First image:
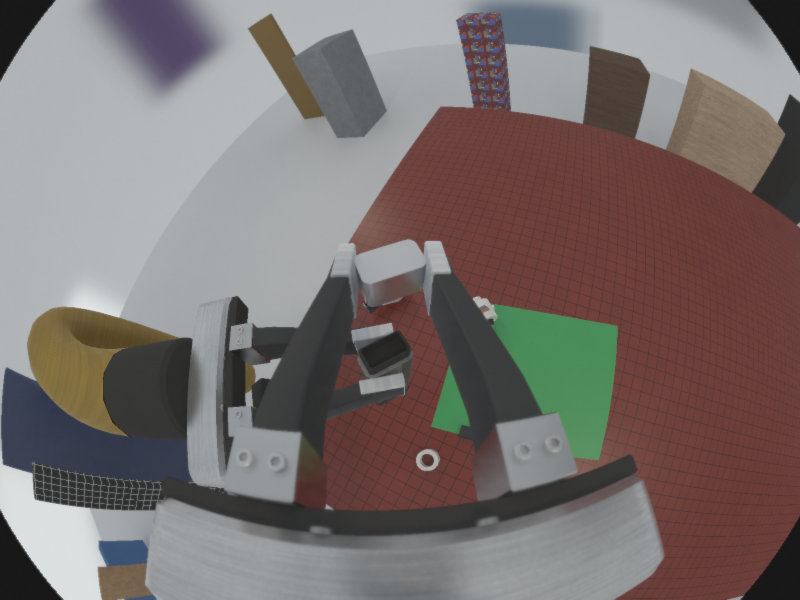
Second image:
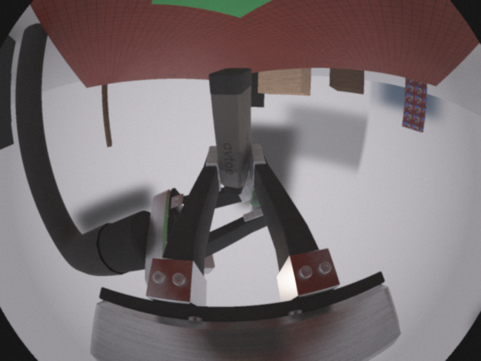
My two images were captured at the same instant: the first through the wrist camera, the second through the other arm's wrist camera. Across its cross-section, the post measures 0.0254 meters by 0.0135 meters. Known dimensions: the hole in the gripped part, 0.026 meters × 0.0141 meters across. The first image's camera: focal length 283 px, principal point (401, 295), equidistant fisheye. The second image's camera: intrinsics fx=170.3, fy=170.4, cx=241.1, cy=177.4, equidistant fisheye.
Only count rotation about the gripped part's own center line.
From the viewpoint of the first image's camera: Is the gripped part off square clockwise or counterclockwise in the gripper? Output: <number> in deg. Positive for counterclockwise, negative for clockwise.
20
